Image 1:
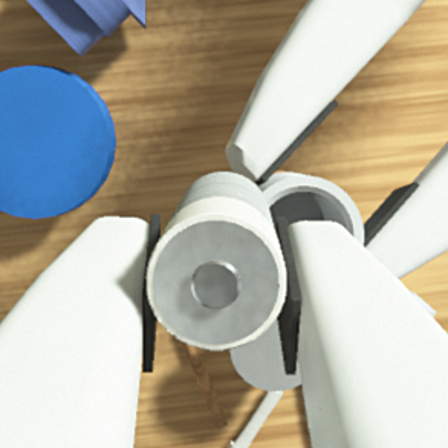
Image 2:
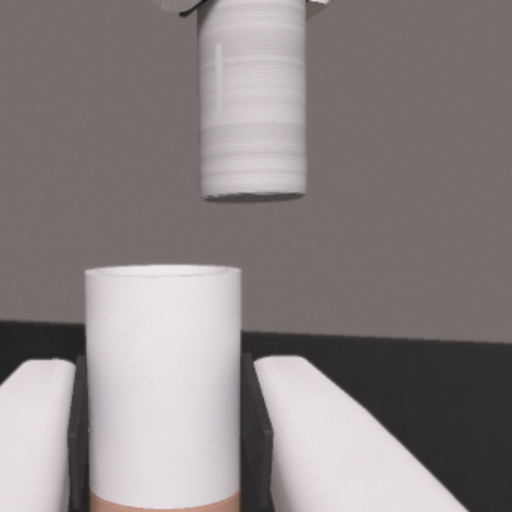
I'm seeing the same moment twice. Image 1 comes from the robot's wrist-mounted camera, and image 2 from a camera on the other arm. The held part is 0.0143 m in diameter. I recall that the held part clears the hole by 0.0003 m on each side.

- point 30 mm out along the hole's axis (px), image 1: [331, 257]
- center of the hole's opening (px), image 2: [162, 270]
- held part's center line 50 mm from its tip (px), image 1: [216, 283]
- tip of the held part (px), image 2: [252, 199]
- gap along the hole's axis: 9 mm
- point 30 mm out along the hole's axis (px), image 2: [160, 27]
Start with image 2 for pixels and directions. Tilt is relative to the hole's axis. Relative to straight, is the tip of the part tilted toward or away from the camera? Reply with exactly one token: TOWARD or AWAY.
TOWARD
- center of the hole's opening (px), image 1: [303, 236]
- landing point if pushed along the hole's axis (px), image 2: [252, 265]
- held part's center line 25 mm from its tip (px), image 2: [250, 8]
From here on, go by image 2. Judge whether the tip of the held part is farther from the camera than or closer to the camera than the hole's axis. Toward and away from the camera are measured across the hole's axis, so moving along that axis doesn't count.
farther
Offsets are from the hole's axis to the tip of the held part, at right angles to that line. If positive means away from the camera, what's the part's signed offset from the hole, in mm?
+8 mm
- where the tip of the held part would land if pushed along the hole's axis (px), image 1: [221, 213]
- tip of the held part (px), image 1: [223, 217]
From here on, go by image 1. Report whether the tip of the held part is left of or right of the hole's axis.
left
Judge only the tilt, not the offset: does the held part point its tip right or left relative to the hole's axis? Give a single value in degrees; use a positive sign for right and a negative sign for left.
3
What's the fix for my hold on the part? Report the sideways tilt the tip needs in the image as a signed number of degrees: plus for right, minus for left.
-3°
